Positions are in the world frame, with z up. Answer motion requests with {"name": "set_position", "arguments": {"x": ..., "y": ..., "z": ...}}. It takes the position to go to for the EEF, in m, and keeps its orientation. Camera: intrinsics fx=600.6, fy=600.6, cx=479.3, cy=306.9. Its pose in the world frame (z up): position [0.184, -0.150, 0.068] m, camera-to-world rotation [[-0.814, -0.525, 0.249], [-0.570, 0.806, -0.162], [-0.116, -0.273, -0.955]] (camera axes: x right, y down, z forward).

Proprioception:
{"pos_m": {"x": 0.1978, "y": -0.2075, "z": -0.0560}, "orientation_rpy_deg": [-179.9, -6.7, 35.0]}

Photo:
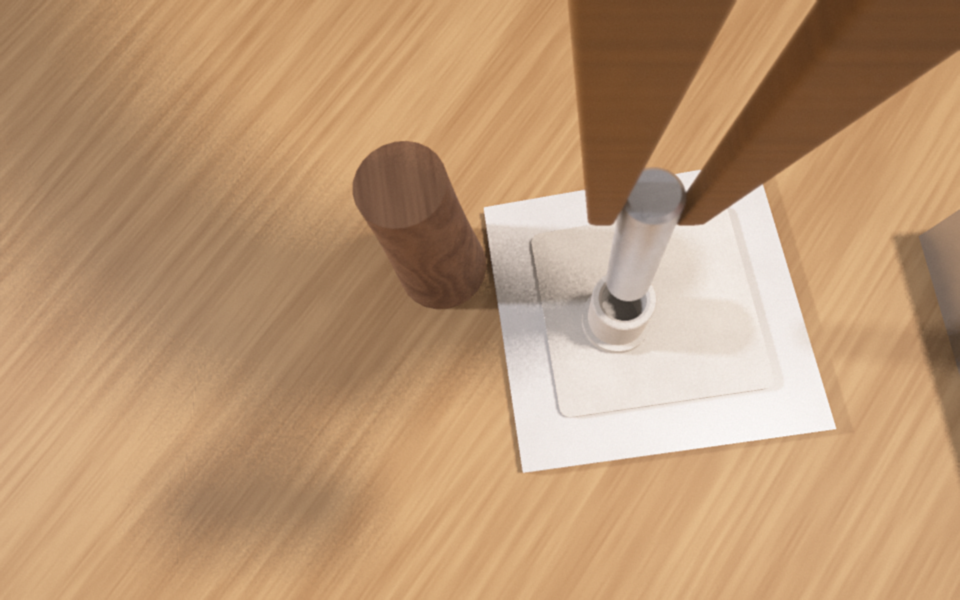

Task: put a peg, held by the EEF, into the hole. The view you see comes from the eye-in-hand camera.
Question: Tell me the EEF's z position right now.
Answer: -0.0560

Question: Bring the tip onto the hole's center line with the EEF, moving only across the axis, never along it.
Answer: {"name": "set_position", "arguments": {"x": 0.1970, "y": -0.2081, "z": -0.0560}}

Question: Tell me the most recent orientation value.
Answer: [-179.9, -6.7, 35.0]
